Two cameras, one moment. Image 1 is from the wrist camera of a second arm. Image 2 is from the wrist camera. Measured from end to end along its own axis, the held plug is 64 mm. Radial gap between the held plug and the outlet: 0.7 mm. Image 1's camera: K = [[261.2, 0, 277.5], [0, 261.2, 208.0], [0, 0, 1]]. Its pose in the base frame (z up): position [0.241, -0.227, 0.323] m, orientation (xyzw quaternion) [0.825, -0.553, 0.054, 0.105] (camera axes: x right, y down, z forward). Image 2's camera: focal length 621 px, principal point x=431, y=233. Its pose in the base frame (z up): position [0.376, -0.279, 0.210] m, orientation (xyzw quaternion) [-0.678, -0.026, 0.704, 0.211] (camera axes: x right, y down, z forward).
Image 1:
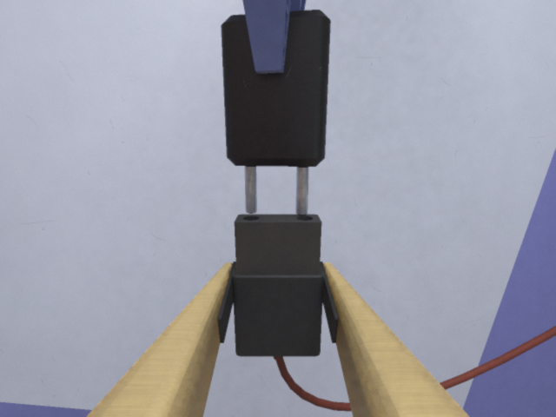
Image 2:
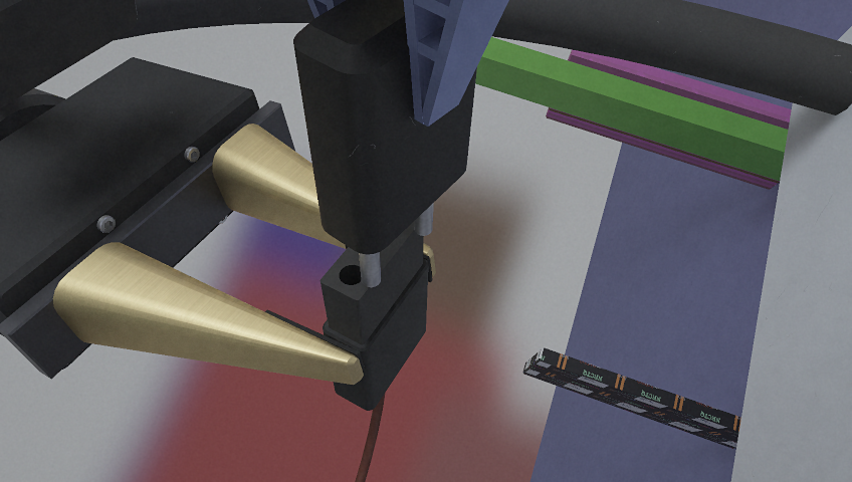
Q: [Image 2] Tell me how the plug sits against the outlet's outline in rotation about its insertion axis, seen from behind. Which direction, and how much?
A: Clockwise, 8 degrees
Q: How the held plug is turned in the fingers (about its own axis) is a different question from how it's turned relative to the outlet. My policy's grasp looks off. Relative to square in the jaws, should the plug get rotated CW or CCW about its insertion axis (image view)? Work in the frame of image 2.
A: CW
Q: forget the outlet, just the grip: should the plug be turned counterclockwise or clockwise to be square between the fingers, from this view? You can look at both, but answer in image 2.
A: clockwise
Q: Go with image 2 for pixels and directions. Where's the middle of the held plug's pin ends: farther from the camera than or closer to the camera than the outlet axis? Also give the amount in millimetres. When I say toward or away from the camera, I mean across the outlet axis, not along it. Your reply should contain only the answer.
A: 2.8 mm closer
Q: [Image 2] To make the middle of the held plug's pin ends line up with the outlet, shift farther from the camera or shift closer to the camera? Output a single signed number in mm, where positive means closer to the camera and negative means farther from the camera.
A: -2.8
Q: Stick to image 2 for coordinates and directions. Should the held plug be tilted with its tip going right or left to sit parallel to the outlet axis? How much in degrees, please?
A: 0 degrees
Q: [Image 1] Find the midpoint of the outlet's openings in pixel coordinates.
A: x=278, y=218
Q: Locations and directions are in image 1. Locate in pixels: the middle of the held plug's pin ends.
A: x=276, y=213
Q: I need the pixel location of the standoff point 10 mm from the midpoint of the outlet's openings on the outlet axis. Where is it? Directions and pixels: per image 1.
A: x=278, y=190
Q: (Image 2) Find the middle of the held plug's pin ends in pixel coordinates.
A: x=398, y=254
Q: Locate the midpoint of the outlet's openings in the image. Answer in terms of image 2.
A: x=374, y=246
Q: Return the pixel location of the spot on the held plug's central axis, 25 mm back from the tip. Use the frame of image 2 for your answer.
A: x=397, y=177
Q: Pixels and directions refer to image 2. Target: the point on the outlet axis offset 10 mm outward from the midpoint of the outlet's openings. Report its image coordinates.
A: x=372, y=218
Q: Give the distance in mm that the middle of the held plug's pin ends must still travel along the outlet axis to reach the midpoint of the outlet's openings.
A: 0.2 mm
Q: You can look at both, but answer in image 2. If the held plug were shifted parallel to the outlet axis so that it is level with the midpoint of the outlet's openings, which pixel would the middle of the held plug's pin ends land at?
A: x=398, y=255
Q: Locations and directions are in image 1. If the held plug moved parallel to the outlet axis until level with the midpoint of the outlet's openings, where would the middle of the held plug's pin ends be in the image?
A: x=276, y=213
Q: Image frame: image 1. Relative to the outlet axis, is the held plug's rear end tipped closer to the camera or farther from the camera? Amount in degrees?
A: 0 degrees
